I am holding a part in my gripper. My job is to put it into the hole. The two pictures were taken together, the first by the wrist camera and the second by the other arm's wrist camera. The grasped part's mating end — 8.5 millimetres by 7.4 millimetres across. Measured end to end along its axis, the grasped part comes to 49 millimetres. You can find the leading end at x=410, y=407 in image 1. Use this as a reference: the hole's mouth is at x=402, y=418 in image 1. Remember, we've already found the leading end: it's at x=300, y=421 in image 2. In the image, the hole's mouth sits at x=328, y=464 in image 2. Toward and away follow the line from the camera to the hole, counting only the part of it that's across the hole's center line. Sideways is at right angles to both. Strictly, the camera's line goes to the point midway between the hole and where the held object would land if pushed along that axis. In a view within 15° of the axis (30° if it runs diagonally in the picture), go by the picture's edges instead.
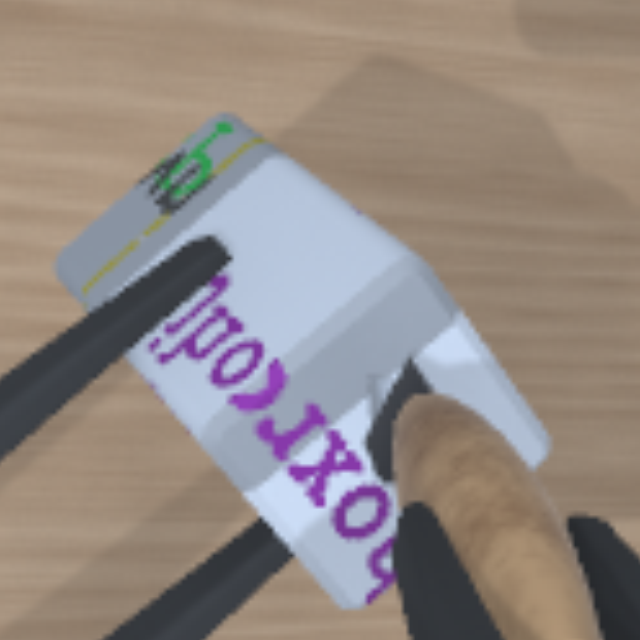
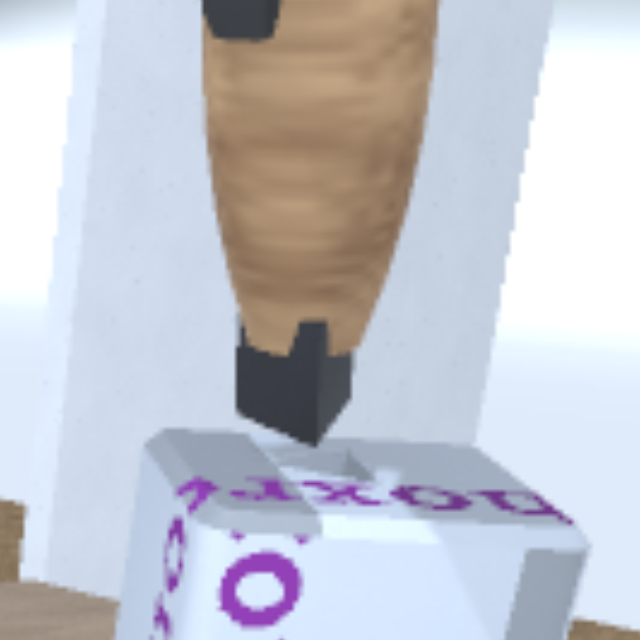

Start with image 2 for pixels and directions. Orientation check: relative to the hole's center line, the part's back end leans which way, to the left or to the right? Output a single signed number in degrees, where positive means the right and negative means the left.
-7

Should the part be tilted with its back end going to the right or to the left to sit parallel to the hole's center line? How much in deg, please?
Right, 7 deg

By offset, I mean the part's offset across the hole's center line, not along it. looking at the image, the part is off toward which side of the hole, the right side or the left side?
the left side

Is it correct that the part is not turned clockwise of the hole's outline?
No

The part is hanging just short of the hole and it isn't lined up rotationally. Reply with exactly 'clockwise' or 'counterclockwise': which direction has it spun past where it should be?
clockwise

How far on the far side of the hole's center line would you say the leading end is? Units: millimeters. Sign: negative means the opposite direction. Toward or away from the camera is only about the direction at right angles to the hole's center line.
0.0

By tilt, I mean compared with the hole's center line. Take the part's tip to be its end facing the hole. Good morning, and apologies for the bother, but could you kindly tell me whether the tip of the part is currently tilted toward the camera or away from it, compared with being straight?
Away

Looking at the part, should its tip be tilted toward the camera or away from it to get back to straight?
toward
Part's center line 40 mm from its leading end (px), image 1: x=528, y=624
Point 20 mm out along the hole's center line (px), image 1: x=511, y=519
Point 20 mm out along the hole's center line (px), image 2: x=384, y=182
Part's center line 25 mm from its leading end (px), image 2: x=315, y=70
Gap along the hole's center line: 2.9 mm
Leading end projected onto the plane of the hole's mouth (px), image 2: x=293, y=459
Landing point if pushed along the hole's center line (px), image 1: x=396, y=394

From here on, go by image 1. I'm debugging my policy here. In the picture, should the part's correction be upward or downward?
Downward

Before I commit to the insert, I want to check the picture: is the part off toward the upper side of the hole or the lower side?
It's off toward the upper side in the picture.
